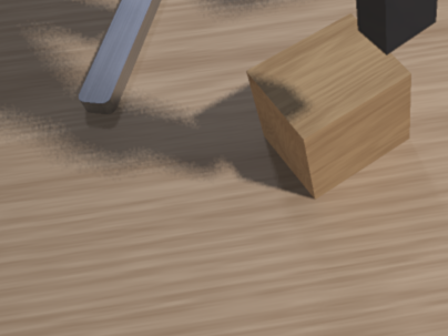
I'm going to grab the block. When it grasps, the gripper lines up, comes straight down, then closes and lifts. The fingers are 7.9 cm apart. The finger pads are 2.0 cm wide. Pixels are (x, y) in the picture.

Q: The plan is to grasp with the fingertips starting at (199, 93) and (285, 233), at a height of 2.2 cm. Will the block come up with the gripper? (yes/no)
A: no
